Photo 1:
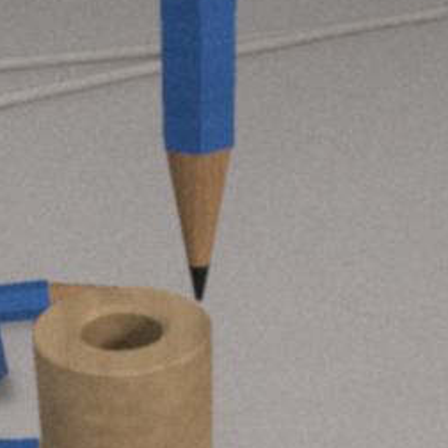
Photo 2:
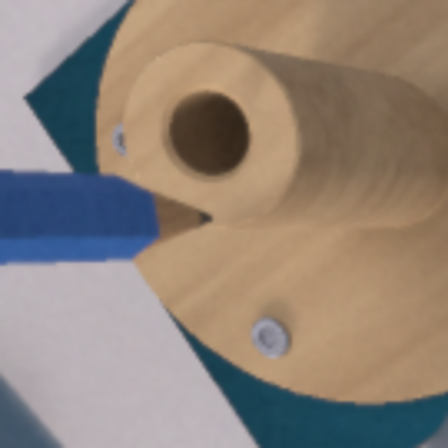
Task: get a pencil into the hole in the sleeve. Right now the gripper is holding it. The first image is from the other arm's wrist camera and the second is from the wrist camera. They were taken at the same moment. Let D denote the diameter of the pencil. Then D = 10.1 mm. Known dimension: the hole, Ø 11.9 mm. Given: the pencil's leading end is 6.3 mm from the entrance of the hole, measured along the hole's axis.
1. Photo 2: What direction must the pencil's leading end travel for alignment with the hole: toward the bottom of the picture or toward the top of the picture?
Up

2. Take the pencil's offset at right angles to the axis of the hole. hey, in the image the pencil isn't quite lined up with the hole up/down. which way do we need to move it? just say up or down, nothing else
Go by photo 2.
up

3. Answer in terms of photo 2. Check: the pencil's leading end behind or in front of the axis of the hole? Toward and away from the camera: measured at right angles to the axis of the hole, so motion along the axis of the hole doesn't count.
In front

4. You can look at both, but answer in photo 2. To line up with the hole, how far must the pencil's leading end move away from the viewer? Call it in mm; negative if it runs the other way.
2.9

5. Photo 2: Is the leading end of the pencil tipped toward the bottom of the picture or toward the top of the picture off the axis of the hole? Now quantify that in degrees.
0 deg

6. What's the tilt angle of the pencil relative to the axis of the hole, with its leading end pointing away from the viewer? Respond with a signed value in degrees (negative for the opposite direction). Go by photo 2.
0

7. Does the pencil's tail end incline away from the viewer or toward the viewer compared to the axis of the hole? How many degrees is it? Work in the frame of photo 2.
0 deg
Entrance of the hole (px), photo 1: (121, 326)
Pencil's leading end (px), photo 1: (199, 299)
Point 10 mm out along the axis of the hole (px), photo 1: (118, 263)
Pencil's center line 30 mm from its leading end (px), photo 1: (197, 84)
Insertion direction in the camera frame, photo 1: [0.05, 0.83, 0.56]
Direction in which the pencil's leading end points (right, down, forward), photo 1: [0.05, 0.83, 0.56]
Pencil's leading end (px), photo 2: (209, 217)
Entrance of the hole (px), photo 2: (205, 132)
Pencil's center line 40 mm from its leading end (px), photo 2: (48, 216)
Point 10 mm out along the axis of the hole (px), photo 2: (171, 129)
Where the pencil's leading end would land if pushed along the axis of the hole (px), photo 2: (230, 218)
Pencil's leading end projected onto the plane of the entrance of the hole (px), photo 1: (199, 339)
